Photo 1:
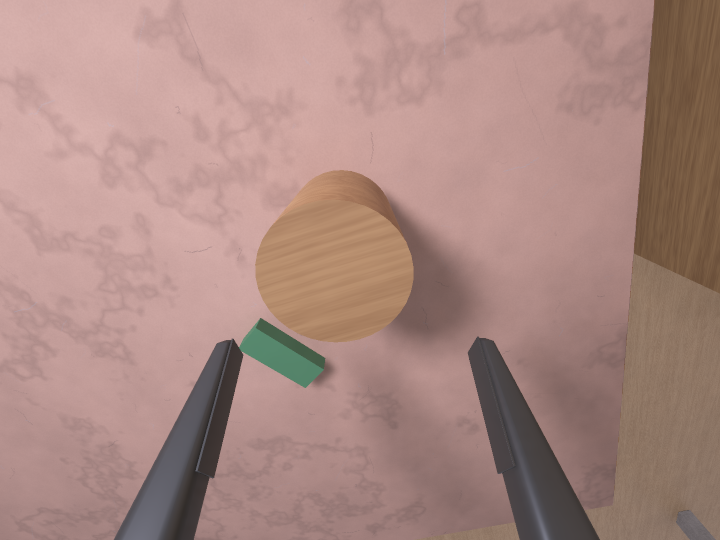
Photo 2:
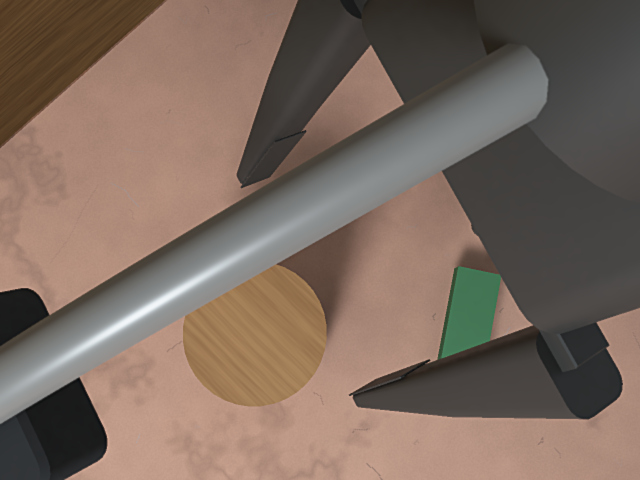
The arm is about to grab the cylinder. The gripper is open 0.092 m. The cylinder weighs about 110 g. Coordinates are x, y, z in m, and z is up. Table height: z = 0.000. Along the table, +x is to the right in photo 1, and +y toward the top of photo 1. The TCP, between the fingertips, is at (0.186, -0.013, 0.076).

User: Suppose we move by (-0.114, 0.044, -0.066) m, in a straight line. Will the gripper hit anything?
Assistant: Yes.

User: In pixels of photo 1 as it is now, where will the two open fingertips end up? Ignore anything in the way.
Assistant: (48, 199) and (226, 199)

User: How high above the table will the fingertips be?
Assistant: 0.009 m
